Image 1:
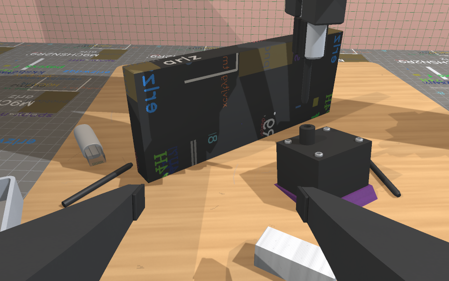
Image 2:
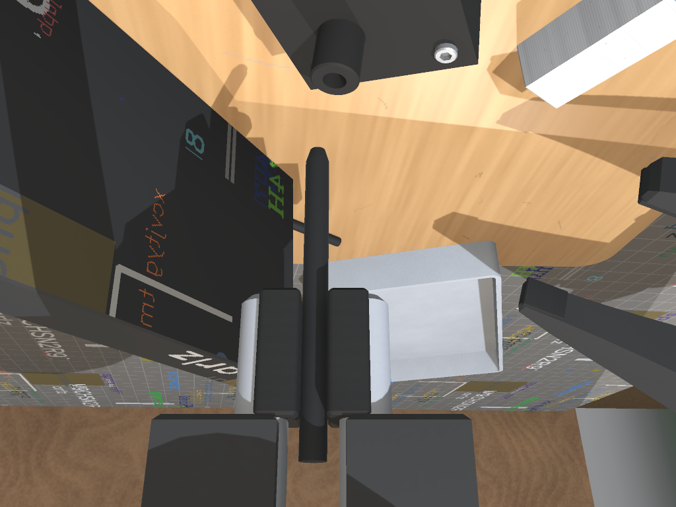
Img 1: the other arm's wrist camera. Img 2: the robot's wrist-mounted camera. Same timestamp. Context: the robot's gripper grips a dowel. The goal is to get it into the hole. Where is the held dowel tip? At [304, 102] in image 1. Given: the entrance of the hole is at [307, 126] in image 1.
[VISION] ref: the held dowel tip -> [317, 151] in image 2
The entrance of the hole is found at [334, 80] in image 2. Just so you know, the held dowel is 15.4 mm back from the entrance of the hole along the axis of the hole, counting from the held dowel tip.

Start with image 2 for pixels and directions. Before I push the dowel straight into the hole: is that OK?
Not yet. Swing the dowel's tail end 7 degrees to the left and 3 degrees away from the viewer, pivoting on its tip. Move the dowel 1.1 mm to the right and 1.6 mm toward the viewer. Then slide it straight in.
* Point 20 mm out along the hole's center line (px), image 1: [307, 95]
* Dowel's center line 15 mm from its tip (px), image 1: [306, 79]
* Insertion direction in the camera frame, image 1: [0.08, 0.93, 0.37]
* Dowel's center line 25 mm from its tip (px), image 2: [315, 272]
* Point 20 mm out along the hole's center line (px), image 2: [320, 169]
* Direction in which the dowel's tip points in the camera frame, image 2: [0.00, -0.91, 0.41]
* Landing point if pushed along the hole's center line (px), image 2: [328, 84]
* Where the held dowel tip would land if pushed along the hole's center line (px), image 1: [304, 126]
